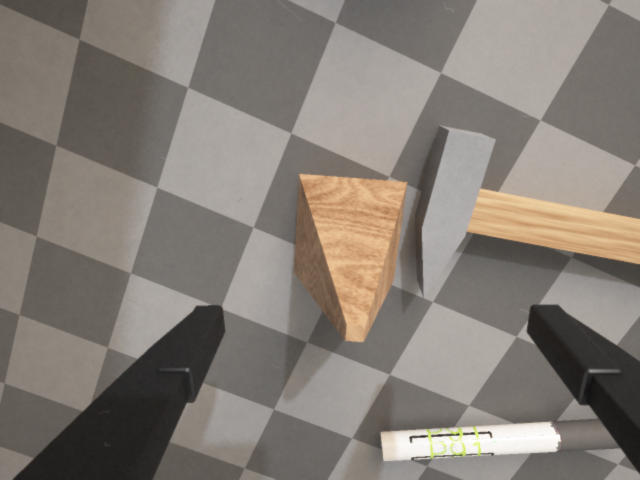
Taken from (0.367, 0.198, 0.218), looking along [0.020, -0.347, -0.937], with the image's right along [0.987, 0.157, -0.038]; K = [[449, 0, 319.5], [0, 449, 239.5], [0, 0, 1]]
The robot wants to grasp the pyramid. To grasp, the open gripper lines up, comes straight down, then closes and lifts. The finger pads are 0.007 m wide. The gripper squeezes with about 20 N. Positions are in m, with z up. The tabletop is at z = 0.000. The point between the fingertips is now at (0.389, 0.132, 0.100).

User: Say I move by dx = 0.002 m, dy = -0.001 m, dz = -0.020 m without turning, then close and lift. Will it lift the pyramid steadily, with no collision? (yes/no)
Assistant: yes

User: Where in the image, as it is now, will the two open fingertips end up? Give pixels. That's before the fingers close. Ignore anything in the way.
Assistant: (243, 291) and (508, 290)

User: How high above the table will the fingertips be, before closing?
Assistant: 0.080 m
